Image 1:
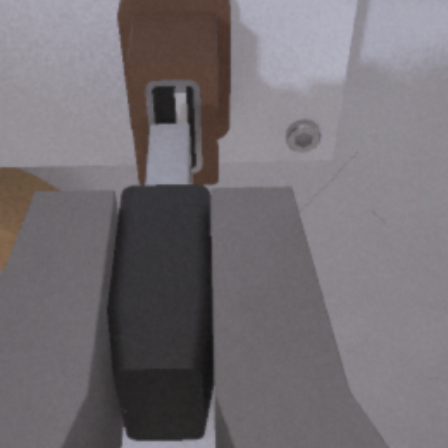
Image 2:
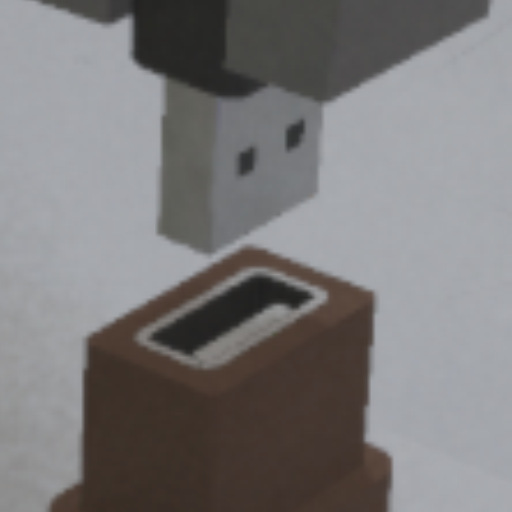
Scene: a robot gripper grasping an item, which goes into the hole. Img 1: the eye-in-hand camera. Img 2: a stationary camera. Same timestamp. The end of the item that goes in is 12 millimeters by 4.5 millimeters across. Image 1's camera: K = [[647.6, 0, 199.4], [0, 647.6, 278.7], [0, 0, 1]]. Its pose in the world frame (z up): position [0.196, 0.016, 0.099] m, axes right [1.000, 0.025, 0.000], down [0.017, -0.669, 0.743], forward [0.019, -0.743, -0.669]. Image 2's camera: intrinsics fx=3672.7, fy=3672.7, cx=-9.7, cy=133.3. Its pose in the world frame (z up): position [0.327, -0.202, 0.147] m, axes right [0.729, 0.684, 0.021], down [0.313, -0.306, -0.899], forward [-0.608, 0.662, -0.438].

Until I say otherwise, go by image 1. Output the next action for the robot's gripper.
It's lined up and straight, so guide it straight in.
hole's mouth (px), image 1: (175, 129)
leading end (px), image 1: (172, 165)
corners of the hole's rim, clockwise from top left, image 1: (151, 86), (193, 85), (196, 168), (159, 168)
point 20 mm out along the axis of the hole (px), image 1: (170, 238)
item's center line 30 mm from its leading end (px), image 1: (163, 374)
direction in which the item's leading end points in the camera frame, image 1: [0.00, -0.74, 0.67]
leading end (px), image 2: (238, 216)
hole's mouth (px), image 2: (232, 317)
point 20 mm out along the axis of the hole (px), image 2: (248, 43)
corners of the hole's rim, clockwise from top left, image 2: (143, 338), (258, 271), (319, 296), (205, 364)
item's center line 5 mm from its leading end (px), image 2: (241, 147)
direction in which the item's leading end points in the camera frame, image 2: [-0.02, 0.90, 0.44]
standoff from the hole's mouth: 7.5 mm
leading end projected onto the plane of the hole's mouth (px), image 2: (232, 316)
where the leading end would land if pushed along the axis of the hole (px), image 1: (174, 128)
